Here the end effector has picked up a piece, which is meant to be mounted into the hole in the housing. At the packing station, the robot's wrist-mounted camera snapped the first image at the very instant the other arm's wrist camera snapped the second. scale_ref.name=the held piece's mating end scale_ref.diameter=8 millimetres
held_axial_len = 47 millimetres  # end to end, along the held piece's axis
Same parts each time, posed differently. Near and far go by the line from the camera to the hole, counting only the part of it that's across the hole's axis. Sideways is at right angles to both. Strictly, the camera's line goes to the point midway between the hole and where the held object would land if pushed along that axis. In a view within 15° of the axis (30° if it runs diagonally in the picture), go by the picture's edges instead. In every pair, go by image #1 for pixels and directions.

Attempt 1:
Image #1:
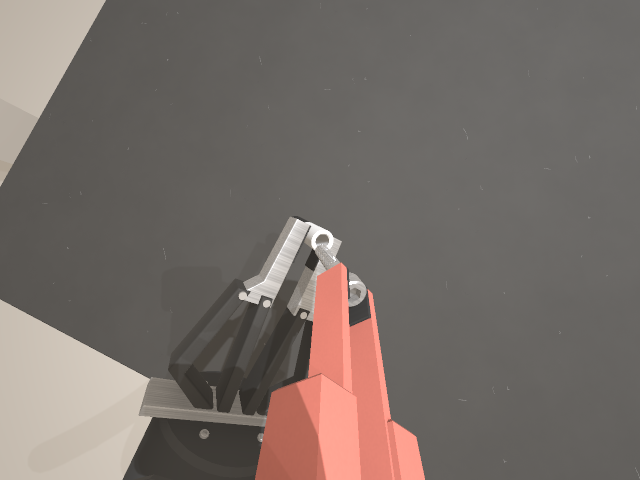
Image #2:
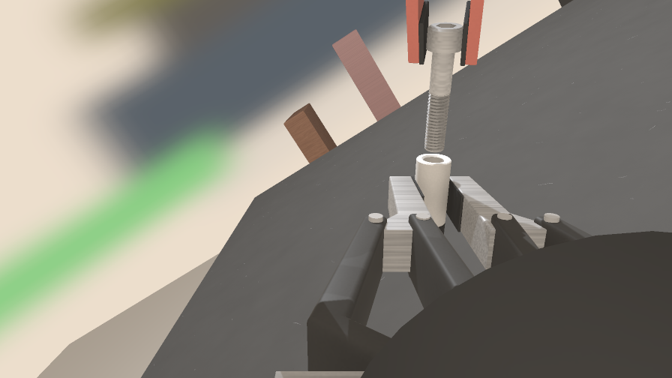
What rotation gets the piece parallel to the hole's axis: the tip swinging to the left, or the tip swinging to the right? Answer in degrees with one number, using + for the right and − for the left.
-6

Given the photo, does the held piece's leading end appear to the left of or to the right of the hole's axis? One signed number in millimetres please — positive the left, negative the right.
3.3

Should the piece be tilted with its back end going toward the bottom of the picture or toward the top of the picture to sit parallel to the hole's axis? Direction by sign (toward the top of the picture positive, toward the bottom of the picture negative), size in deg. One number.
7
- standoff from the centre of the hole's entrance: 6.0 mm

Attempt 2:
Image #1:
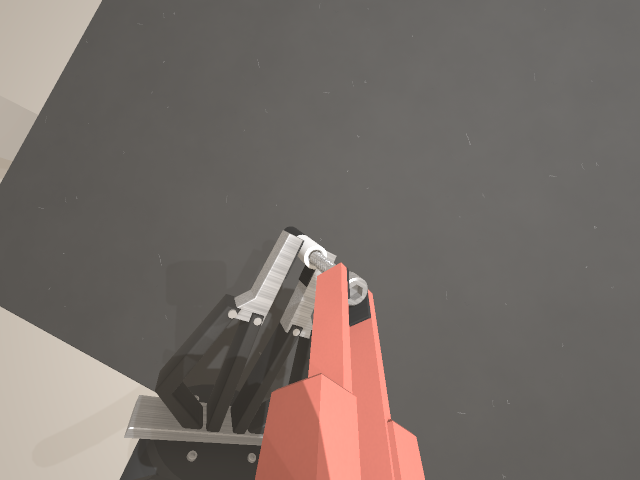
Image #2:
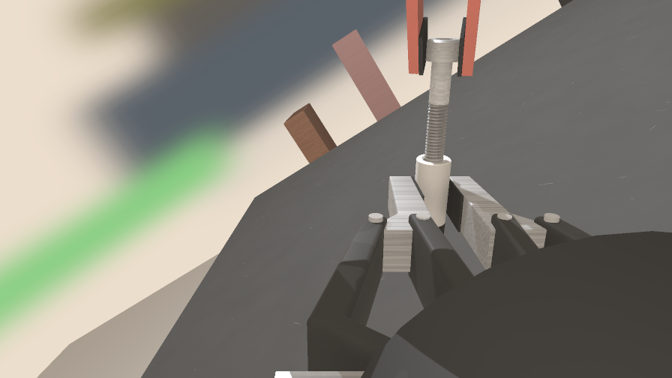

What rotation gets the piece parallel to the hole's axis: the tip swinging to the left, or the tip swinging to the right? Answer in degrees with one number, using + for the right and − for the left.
0

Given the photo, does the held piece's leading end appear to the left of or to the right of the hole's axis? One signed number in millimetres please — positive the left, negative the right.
0.0

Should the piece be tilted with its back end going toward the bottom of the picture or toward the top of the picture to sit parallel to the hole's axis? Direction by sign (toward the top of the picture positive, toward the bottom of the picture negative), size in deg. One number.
0
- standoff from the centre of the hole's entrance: 0.1 mm

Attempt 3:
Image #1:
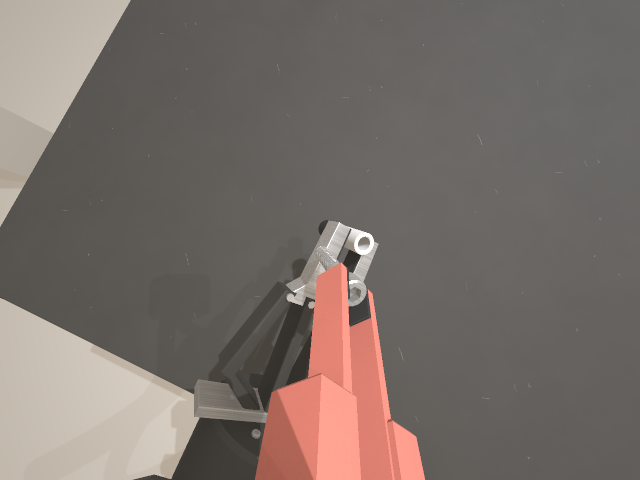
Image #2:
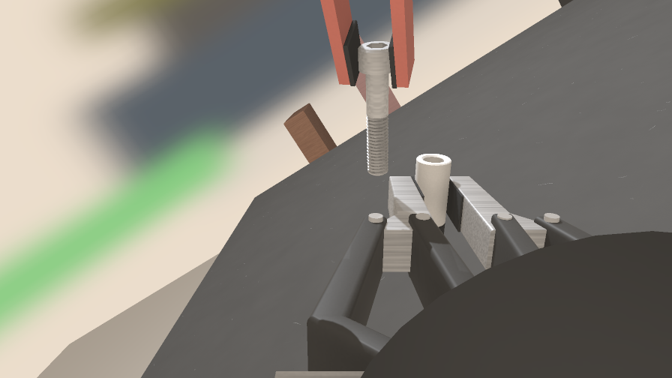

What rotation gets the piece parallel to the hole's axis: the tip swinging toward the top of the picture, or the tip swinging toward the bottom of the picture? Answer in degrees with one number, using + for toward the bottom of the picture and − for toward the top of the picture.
9

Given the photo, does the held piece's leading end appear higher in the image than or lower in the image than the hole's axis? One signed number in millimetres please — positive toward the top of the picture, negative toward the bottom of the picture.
-15.7

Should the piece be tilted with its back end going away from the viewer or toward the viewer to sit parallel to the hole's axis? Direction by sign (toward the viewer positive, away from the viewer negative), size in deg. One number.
-3
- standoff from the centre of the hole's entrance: 0.7 mm
